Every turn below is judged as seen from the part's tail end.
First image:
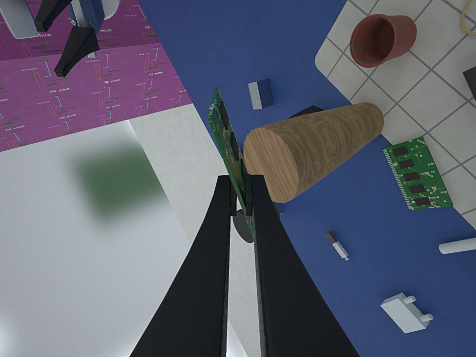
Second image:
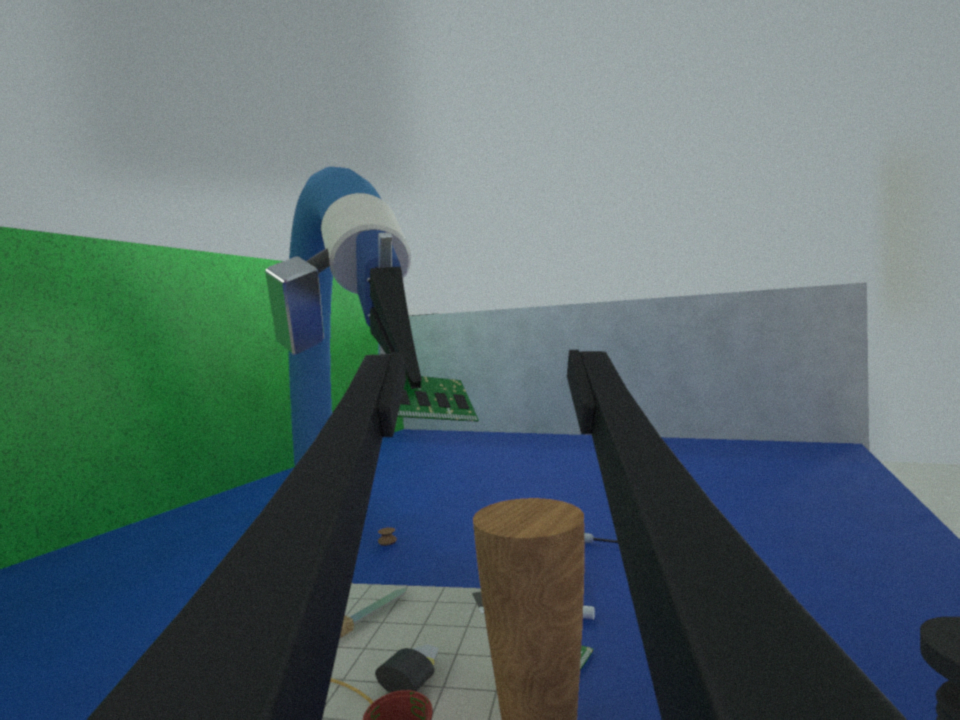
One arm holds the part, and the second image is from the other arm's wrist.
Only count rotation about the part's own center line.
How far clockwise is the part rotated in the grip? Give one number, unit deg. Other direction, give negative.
-16
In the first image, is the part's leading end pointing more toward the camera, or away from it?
Away
